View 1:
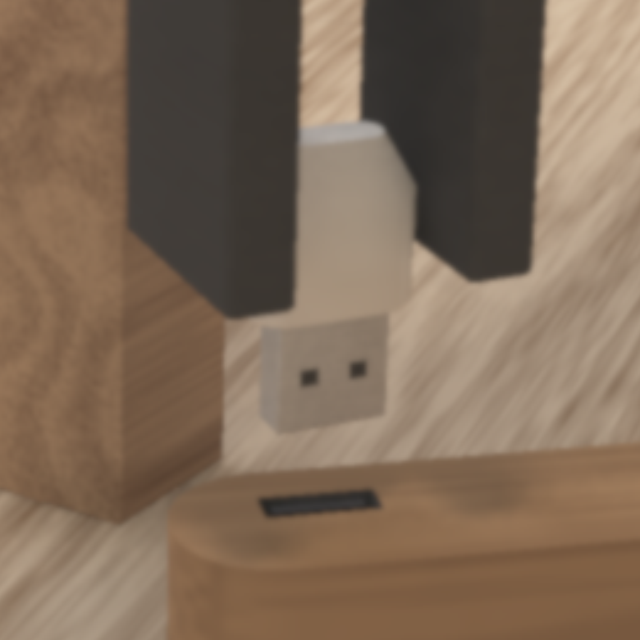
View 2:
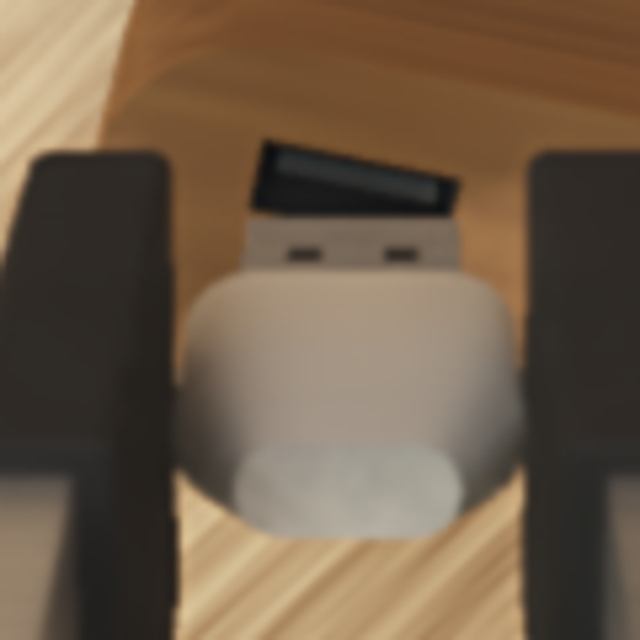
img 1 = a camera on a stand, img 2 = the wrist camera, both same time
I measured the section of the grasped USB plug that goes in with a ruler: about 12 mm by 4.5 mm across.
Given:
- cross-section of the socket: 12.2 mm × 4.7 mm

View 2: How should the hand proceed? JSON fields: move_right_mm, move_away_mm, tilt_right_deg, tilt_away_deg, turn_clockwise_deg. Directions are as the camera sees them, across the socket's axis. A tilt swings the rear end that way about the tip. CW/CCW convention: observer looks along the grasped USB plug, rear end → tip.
{"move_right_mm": 0.0, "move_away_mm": 0.1, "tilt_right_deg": 0, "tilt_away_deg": 0, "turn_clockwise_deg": 12}
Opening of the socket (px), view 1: (320, 503)
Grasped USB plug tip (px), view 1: (322, 417)
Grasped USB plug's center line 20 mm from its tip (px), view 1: (328, 230)
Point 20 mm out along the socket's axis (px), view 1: (325, 320)
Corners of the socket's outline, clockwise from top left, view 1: (256, 498), (373, 488), (384, 508), (265, 518)
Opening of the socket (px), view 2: (354, 194)
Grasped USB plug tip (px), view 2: (353, 253)
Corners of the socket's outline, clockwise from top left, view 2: (262, 138), (463, 178), (446, 250), (246, 210)
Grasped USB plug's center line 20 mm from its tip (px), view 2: (349, 402)
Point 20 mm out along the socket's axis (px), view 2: (351, 328)
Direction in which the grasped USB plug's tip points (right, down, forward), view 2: [0.00, -0.29, 0.96]
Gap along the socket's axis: 10 mm
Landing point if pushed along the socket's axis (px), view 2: (355, 193)
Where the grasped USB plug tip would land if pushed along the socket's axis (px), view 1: (320, 503)
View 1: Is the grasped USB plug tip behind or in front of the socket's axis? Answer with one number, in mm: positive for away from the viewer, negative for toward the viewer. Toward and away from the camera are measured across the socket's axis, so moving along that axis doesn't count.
0
